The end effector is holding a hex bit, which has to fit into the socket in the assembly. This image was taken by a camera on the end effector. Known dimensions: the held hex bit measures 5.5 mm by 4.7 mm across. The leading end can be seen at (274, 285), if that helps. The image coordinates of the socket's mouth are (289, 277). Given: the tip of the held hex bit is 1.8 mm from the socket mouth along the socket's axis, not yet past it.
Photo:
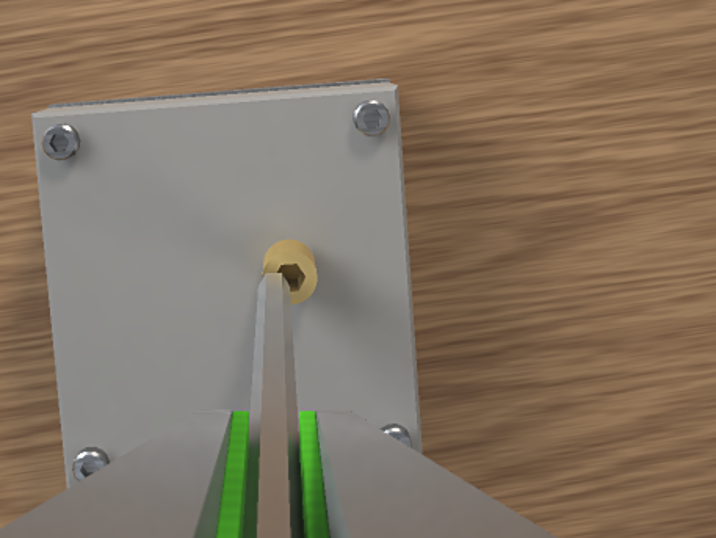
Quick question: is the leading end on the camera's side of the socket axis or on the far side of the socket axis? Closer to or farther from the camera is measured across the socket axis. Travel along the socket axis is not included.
Far side
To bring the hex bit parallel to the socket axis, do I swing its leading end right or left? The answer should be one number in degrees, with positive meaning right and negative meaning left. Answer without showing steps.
0
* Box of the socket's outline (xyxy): [274, 263, 305, 292]
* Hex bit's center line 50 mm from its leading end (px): (273, 442)
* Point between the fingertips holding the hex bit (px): (274, 432)
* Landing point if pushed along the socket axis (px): (274, 282)
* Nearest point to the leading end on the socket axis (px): (290, 281)
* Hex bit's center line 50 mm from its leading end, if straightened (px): (273, 442)
